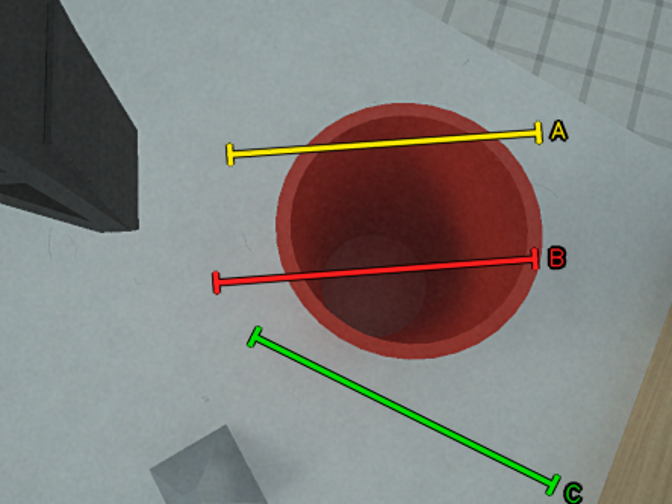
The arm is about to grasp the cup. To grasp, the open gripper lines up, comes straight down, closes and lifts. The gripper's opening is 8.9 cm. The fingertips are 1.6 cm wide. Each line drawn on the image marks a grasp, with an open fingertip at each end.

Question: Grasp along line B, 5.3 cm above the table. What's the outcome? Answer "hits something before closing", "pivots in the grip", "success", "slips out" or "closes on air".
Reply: success
